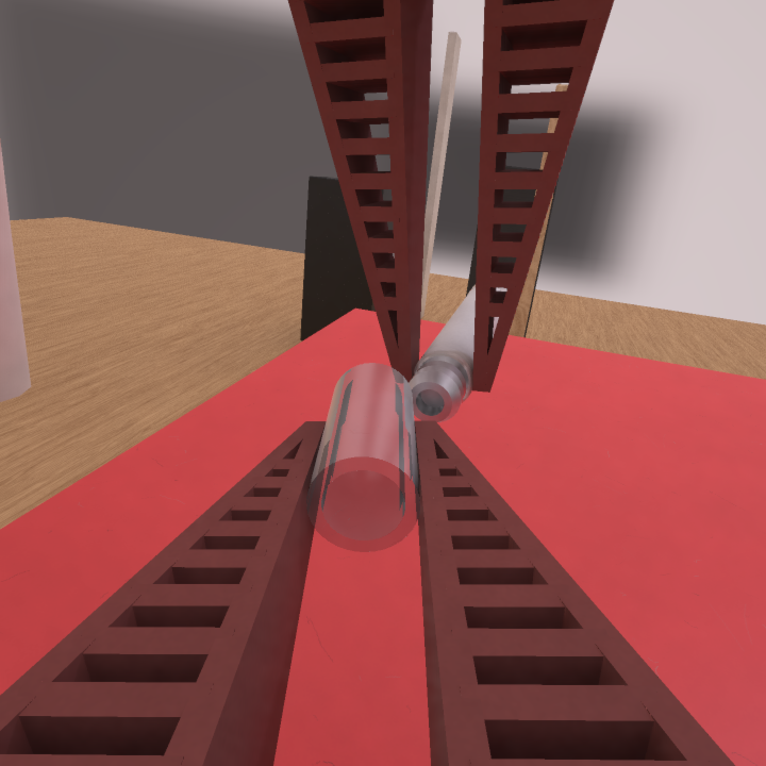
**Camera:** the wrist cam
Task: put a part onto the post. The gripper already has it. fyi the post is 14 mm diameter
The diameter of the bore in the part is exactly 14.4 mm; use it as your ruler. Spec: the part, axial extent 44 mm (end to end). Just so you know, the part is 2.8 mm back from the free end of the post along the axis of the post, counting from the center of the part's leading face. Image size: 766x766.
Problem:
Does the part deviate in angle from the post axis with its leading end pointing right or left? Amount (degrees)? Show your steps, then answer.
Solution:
Leading end at (372, 399)
30 mm back along its center line: (367, 463)
If it were straight, that would be at (324, 458)
The difference has a component of 40.5 px right
At about 4.83 px/mm, that's 40.5 / 4.83 = 8.4 mm
Its back end leans asin(8.4 / 30) = 16° that way, so its leading end points left
Answer: left, 16 degrees
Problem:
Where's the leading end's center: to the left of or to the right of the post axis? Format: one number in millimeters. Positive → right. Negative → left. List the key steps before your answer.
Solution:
Leading end at (372, 399), post at (429, 402)
Gap along the axis ≈ 2.8 mm
Pushed straight on, it lands at (376, 395)
Its miss has a component of 53.9 px left
Scale that way ≈ 3.94 px/mm
Offset = 53.9 / 3.94 = 13.7 mm
Answer: -13.7
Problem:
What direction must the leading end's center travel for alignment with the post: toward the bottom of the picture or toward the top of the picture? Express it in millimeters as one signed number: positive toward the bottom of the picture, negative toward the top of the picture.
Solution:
0.2
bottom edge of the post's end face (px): (429, 422)
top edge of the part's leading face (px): (372, 362)
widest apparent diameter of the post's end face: 45 px
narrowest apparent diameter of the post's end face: 40 px
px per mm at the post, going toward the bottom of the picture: 3.7
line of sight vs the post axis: 27 degrees
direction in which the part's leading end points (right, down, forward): [0.02, -0.39, 0.92]
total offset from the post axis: 13.7 mm
